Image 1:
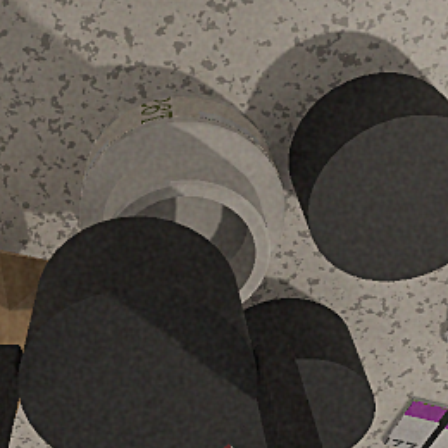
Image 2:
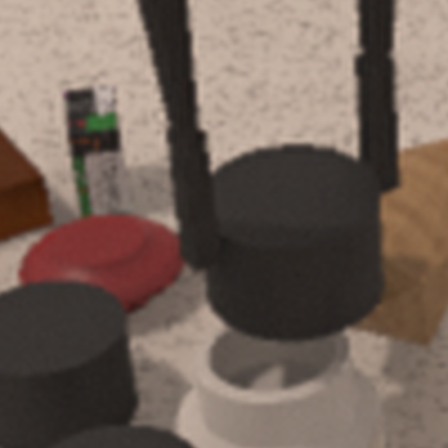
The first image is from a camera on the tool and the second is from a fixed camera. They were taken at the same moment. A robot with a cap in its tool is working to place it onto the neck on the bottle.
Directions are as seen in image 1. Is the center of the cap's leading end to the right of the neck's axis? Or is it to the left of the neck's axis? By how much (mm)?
Left, 12 mm

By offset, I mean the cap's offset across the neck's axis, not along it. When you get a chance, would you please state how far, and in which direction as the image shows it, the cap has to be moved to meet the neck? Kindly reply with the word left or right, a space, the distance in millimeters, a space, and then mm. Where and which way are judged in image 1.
right 12 mm

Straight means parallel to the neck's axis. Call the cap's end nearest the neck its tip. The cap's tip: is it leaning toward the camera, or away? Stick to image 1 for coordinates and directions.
away

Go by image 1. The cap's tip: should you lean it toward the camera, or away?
toward

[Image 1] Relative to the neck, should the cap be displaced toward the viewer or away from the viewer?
Toward the viewer

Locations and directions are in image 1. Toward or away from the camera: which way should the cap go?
Toward the camera

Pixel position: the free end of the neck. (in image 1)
[185, 257]

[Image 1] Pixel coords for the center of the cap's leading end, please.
[137, 306]

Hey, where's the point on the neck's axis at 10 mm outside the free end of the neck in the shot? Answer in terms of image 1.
[187, 281]

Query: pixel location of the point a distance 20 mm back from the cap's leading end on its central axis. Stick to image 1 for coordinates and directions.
[137, 358]

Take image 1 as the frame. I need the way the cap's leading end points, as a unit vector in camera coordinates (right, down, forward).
[0.00, -0.50, 0.87]

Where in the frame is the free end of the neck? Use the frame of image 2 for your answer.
[272, 352]

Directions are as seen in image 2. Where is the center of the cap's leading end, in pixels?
[295, 287]

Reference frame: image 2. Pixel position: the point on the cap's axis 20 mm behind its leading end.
[290, 226]

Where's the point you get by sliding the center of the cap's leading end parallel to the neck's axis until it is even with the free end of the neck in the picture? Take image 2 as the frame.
[299, 328]

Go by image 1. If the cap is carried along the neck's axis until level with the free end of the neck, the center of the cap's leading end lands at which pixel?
[138, 273]
